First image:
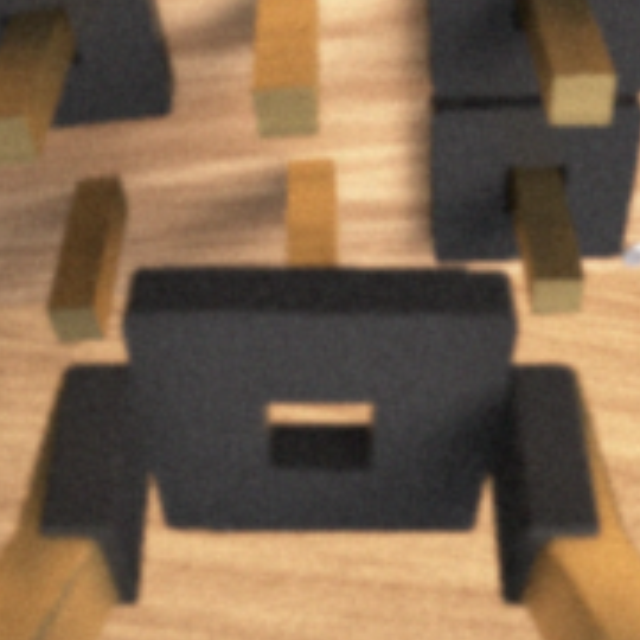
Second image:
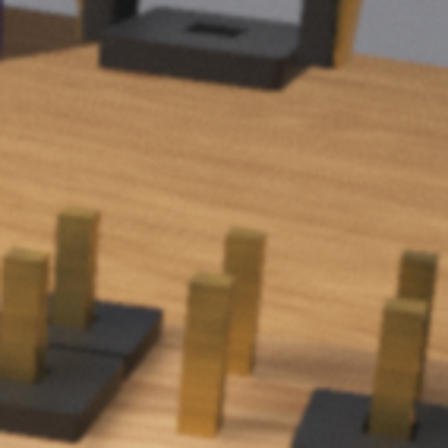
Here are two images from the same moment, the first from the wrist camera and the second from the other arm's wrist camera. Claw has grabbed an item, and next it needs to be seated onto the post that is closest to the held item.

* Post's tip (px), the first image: (285, 113)
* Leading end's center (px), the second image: (213, 63)
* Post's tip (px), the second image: (212, 279)

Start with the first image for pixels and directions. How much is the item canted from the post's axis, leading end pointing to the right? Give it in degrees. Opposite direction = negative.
+1

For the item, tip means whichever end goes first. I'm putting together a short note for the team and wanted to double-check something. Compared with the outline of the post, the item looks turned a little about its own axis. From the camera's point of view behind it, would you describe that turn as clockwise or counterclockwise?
Clockwise

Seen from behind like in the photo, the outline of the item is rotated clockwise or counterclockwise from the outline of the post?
clockwise
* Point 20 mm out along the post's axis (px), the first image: (282, 208)
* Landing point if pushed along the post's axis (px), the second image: (196, 270)
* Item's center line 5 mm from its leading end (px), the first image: (319, 424)
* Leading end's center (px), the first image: (320, 389)
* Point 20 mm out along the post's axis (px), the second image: (219, 188)
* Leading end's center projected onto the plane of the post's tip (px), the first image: (320, 139)

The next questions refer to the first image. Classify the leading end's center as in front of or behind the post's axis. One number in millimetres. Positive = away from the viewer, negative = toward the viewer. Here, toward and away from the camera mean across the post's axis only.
+4.5

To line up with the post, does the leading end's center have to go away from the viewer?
No
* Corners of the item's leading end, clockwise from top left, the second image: (94, 68), (155, 37), (323, 59), (279, 94)
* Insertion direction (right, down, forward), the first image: [0.00, -0.82, 0.58]

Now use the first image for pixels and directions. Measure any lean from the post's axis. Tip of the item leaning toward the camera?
No

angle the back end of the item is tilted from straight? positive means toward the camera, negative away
+3°

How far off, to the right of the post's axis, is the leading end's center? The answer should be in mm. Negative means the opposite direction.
+5.0

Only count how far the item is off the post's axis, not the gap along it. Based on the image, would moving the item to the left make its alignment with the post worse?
No

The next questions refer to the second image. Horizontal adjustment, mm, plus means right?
3.4 mm
